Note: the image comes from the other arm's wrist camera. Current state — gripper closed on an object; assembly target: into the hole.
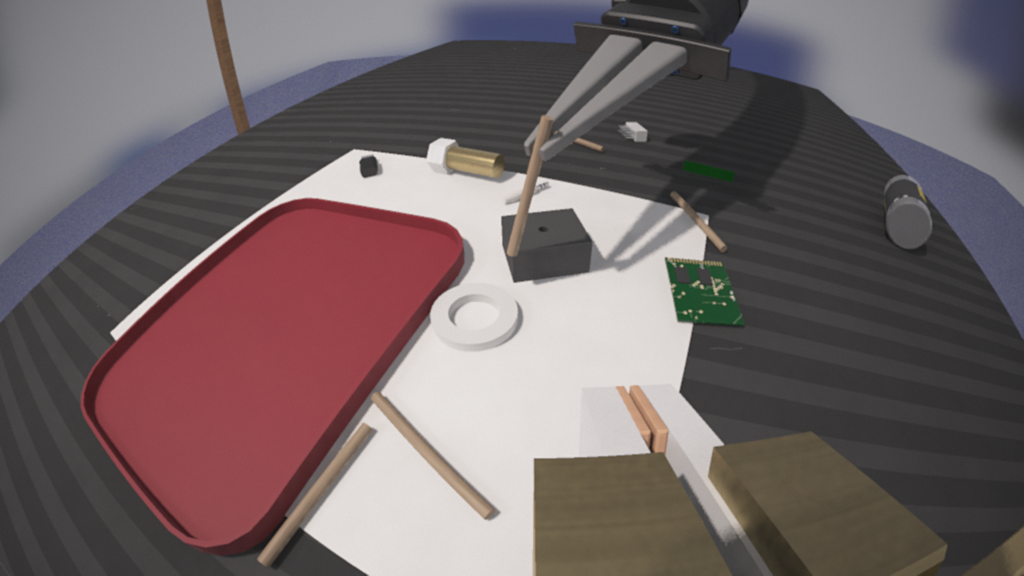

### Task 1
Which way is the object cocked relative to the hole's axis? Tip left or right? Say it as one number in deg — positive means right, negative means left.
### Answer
-13

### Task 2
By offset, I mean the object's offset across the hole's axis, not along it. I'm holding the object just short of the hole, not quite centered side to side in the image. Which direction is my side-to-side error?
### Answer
Leftward.

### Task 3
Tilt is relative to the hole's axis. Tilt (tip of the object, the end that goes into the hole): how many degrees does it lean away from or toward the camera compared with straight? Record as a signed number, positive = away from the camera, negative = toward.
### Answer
-2°

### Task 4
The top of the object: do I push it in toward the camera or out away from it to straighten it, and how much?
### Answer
In toward the camera, 2 degrees

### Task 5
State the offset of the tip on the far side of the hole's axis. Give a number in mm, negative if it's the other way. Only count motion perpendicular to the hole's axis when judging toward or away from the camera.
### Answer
-25.8

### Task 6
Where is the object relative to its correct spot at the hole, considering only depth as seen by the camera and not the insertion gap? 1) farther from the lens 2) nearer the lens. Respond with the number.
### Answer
2
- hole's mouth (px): [543, 228]
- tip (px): [511, 253]
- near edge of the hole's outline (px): [543, 231]
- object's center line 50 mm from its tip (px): [535, 163]
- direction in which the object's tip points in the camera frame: [-0.21, 0.75, 0.62]
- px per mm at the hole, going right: 1.8
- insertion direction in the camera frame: [0.02, 0.76, 0.66]
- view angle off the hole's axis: 57 degrees
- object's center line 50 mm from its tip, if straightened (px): [509, 162]
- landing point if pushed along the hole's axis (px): [512, 256]
